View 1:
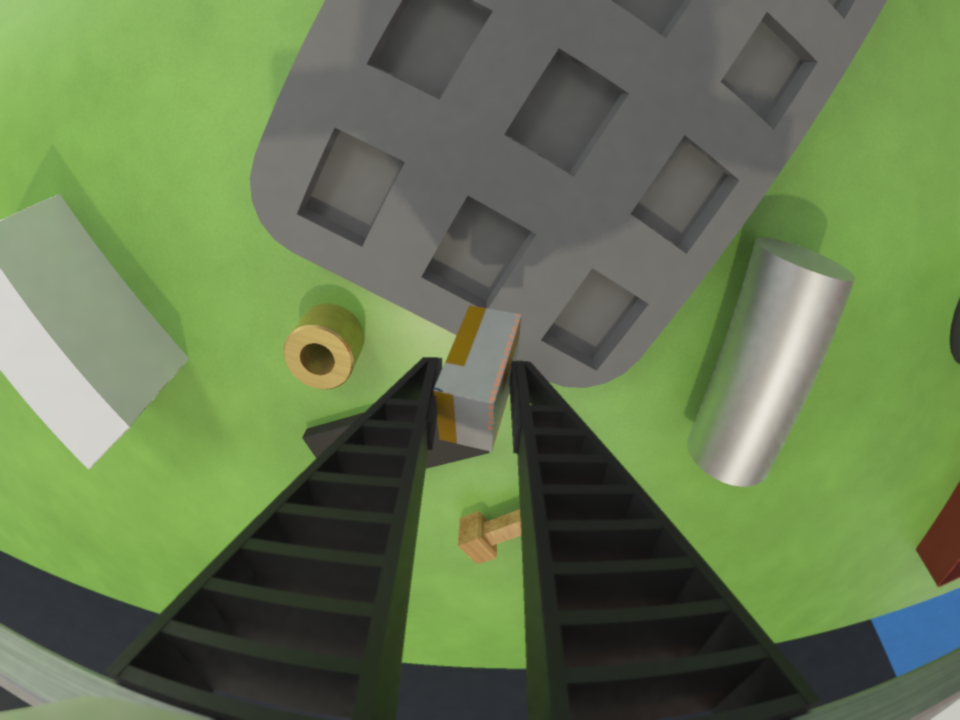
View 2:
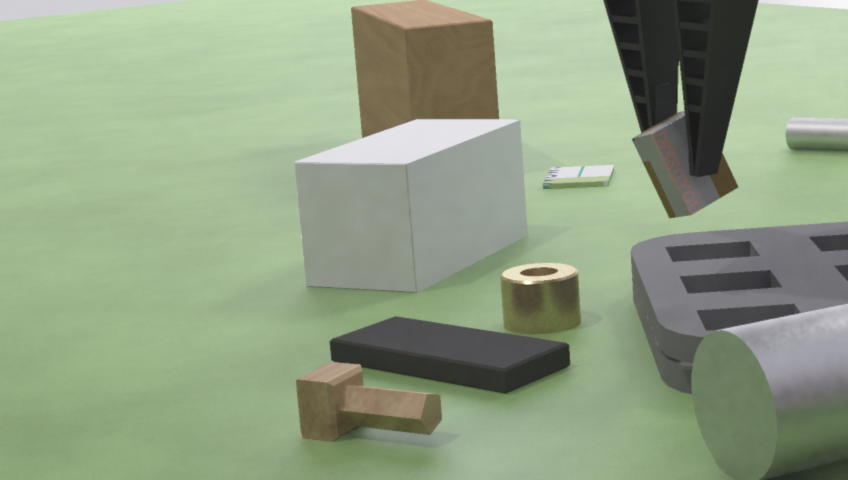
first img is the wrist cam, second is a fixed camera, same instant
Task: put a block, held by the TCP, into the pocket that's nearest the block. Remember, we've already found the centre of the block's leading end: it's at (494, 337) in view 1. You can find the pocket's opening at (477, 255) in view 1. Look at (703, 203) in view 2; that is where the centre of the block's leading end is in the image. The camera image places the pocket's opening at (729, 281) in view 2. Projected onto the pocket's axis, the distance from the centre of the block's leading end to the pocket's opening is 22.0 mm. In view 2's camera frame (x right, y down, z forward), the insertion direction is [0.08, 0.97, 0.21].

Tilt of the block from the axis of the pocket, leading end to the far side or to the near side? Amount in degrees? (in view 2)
near side, 1°
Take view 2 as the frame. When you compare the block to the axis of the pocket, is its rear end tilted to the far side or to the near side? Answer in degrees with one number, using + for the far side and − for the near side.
+1
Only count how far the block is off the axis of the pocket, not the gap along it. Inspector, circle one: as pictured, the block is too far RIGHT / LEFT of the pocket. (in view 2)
Left
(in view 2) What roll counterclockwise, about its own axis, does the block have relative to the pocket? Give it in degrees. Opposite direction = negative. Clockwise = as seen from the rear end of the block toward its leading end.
+27
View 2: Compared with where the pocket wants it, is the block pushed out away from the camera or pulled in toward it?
Pulled in
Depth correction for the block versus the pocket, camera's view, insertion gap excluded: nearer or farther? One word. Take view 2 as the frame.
farther
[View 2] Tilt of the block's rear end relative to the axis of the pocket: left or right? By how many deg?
left, 22°
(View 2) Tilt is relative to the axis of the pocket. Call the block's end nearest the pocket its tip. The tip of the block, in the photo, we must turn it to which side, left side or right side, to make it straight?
left
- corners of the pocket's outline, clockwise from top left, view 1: (467, 195), (536, 234), (486, 311), (420, 277)
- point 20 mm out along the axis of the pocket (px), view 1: (474, 288)
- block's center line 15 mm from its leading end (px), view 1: (474, 394)
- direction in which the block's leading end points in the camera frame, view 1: [0.26, -0.72, 0.64]
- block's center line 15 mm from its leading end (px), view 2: (677, 147)
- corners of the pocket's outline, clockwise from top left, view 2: (679, 276), (770, 269), (782, 287), (687, 293)
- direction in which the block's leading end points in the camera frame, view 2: [0.44, 0.89, 0.12]
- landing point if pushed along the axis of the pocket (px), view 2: (707, 291)
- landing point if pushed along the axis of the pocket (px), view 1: (493, 294)
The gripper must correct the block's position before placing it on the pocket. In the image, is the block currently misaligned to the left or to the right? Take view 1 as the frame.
To the right
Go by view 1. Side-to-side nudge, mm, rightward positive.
-4 mm
